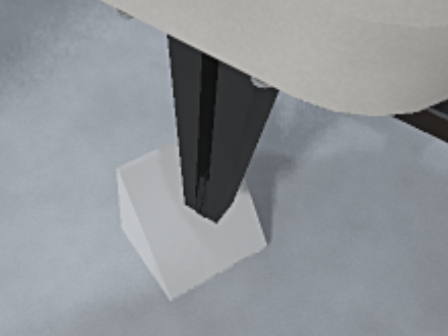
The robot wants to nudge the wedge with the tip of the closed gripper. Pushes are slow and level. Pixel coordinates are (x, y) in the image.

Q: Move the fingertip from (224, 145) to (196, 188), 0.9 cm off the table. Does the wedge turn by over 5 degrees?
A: No
